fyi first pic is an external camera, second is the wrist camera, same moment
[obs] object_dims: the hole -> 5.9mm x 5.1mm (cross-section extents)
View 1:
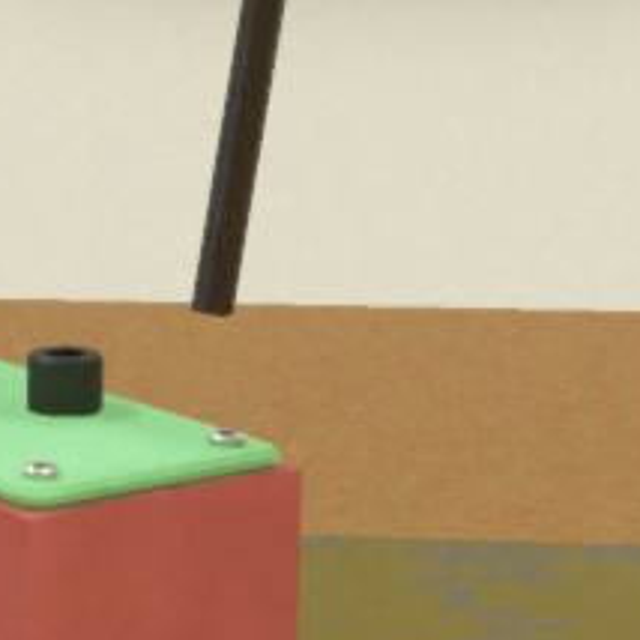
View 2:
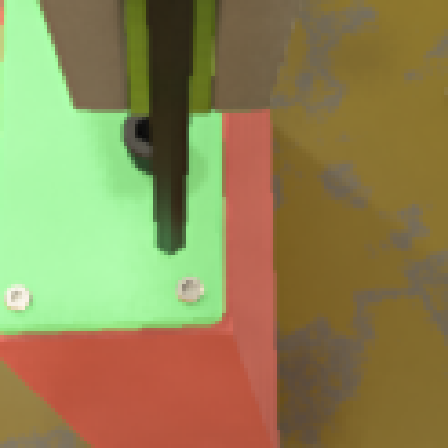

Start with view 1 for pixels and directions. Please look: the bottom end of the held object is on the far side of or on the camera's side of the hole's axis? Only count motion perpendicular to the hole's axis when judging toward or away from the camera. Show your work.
View 1: tip at (211, 313), hole at (65, 353)
View 2: tip at (170, 240), hole at (150, 129)
Let g be the gap along the axis, d the offset away from view 1's camera, and s the offset to the right in view 1
s ≈ 18.5 mm
In view 1 it looks 5.3 mm out along the axis: 0.98 g + 0.21 d - 0.01 s = 5.3
In view 2 it looks -3.0 mm across the axis (right is positive): 0.85 d + 0.53 s = -3.0
Solving: g = 8.8 mm, d = -15.1 mm
Final answer: camera's side

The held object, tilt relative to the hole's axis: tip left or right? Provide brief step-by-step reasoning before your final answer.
Tip at (211, 313)
30 mm back along its center line: (251, 75)
If it were straight, that would be at (216, 73)
The difference has a component of 35.0 px right
At about 8.23 px/mm, that's 35.0 / 8.23 = 4.3 mm
Its back end leans asin(4.3 / 30) = 8° that way, so its tip points left
Final answer: left

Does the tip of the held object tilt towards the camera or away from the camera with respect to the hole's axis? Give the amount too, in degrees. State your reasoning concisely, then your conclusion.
If it were straight, the held object would be seen about 79° from end-on
It's seen about 83° from end-on
Its back end leans 83 - 79 = 4° away from the camera, so its tip points towards the camera
Final answer: 4° towards
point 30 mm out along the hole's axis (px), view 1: (67, 127)
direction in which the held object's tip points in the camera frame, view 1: [-0.14, 0.98, 0.12]
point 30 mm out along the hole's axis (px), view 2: (114, 32)
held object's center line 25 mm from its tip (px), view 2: (170, 175)
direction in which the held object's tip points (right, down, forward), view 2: [0.00, 0.25, 0.97]
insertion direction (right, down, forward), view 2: [0.15, 0.28, 0.95]
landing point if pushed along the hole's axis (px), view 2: (178, 260)
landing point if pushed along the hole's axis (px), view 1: (210, 382)
